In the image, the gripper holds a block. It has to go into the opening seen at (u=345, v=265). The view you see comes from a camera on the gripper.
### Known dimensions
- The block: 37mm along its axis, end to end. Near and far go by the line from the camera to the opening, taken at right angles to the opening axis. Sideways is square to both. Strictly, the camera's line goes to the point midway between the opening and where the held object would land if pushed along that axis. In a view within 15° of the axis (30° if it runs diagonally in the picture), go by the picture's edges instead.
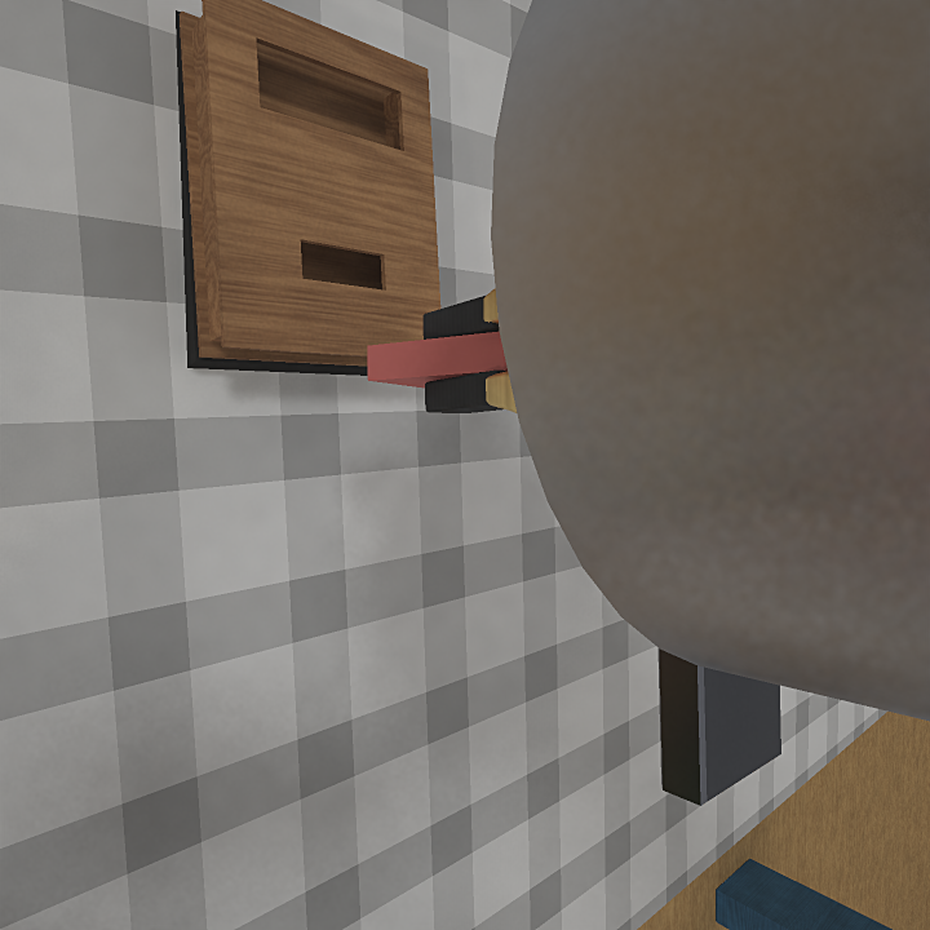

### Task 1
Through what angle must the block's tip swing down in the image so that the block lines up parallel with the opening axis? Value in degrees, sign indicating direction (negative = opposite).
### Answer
9

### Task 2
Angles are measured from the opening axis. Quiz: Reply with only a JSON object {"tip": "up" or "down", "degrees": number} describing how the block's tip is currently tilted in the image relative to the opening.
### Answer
{"tip": "up", "degrees": 9}

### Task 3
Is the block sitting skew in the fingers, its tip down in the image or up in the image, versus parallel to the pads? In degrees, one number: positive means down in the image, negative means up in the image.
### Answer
-1

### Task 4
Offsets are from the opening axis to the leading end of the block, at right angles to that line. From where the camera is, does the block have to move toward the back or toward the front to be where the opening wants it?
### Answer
back

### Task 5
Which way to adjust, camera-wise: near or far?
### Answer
Far.

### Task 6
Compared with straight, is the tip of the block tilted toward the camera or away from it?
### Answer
The tip is tilted 18° toward the camera.

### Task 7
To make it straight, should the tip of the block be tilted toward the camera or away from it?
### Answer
The tip should be tilted 18° away from the camera.
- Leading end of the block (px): x=398, y=368
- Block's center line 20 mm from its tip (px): x=489, y=360
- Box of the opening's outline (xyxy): [300, 239, 386, 290]
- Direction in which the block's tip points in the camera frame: [-0.87, 0.00, 0.49]
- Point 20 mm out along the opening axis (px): x=394, y=242
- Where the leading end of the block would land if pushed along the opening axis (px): x=326, y=385
